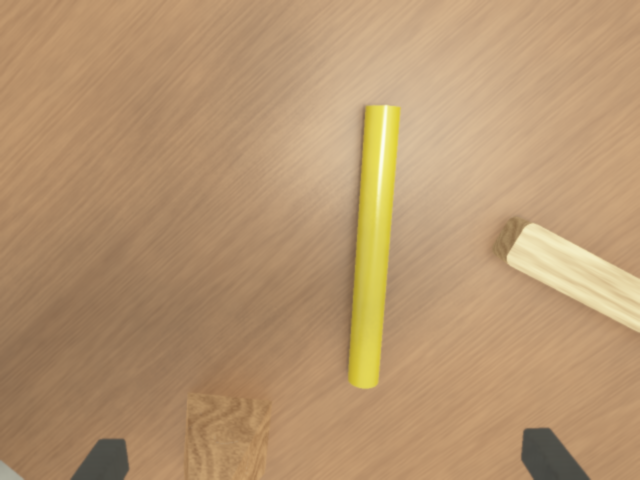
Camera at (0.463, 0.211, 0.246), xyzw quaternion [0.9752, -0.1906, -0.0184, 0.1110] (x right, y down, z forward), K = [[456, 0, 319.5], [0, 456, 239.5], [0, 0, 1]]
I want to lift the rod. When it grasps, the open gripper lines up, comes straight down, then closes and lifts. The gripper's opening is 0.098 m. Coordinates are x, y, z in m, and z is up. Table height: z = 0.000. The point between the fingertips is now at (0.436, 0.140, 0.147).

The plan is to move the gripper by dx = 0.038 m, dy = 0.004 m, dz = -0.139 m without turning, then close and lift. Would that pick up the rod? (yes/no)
yes
